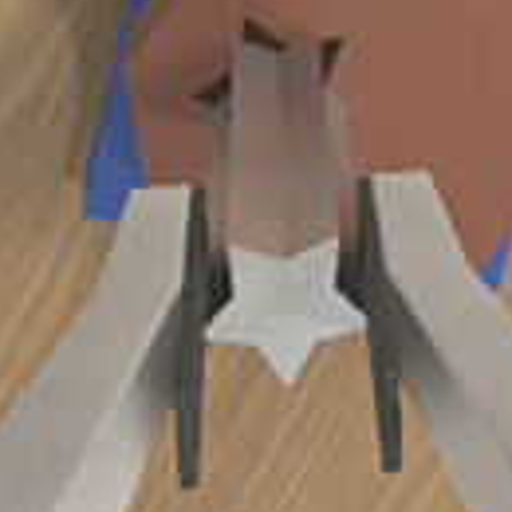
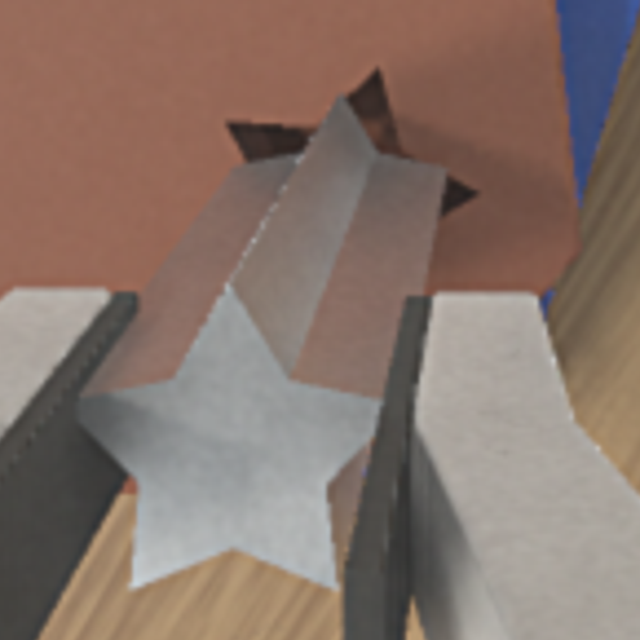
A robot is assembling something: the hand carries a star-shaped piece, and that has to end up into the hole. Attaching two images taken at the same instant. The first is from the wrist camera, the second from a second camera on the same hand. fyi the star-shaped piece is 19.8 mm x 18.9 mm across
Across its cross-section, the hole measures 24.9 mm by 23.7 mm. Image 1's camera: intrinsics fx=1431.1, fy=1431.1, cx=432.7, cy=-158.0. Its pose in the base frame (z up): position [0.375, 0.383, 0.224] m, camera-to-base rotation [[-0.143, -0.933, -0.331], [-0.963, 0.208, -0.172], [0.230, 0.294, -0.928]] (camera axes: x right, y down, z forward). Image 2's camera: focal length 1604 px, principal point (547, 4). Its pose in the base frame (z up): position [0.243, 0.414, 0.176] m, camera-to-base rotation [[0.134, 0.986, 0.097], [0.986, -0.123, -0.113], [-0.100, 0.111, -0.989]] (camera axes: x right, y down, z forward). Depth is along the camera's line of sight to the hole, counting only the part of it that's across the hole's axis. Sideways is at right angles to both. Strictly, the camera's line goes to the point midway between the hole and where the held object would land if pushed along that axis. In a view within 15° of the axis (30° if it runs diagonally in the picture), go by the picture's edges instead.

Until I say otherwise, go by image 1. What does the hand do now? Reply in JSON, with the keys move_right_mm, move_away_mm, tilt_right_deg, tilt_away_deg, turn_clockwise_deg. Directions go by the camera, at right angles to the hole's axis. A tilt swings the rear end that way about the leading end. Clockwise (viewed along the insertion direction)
{"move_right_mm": -0.1, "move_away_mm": 0.3, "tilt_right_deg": 0, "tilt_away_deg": 0, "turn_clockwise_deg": 16}

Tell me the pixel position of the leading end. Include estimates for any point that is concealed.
(278, 88)

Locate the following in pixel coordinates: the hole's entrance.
(277, 89)

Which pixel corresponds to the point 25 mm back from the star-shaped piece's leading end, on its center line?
(281, 170)

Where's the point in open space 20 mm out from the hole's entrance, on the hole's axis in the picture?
(280, 153)

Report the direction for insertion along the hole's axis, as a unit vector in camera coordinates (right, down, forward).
[-0.12, -0.27, 0.96]

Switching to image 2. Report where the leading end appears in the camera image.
(341, 200)

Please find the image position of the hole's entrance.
(341, 197)

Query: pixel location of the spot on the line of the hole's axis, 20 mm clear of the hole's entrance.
(314, 262)

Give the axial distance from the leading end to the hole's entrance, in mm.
0.2

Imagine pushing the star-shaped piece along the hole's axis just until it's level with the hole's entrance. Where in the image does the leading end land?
(341, 200)

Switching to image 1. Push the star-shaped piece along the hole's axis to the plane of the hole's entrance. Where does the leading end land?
(278, 87)

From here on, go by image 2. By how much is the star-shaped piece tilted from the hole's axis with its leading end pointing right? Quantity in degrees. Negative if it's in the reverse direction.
0

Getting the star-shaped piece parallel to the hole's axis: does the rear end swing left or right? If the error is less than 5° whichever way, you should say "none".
none
